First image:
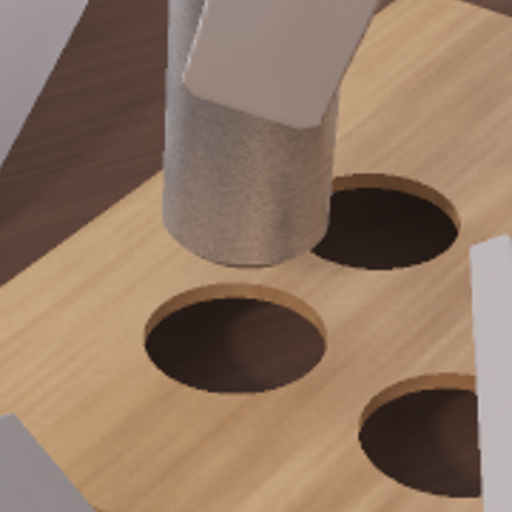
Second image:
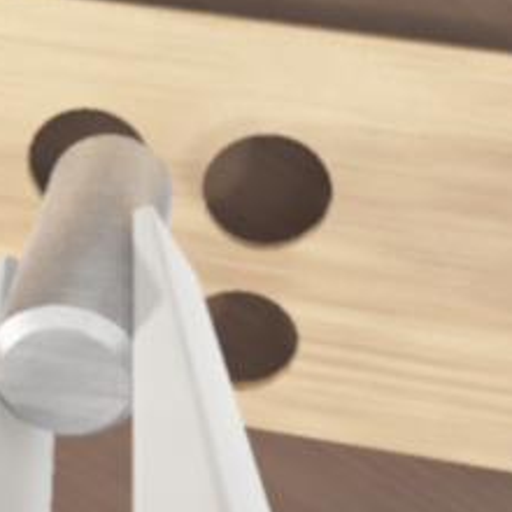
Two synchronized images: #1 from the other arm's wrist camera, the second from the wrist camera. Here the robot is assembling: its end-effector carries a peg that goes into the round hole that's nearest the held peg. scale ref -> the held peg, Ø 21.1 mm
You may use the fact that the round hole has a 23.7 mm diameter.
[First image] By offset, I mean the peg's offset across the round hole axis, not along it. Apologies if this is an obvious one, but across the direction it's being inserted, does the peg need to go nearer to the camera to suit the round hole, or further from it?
nearer
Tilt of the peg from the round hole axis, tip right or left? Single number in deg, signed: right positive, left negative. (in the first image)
-2
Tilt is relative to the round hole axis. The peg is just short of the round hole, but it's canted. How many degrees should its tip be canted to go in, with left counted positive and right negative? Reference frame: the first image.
-2°
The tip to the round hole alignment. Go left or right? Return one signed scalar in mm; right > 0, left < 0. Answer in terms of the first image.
-1.0
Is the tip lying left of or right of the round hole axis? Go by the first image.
Right
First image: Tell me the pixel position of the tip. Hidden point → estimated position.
(244, 229)
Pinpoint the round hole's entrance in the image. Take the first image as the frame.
(235, 336)
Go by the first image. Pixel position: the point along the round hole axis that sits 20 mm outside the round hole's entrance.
(236, 207)
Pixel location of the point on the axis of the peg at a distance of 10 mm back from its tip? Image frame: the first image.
(248, 163)
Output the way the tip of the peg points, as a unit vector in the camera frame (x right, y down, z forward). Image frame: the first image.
[-0.05, 0.80, 0.60]
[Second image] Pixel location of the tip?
(113, 185)
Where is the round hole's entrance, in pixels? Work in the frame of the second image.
(88, 167)
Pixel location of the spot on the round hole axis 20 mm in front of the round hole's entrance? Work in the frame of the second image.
(70, 216)
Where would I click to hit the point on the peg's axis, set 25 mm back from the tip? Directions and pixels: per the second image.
(94, 260)
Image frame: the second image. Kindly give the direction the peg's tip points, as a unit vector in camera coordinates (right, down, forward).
[0.14, -0.50, 0.86]
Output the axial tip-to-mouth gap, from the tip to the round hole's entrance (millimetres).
12.1
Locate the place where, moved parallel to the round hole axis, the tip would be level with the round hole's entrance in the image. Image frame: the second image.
(122, 157)
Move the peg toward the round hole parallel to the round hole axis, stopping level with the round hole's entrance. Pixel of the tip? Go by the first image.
(243, 306)
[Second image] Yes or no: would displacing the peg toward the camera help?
No
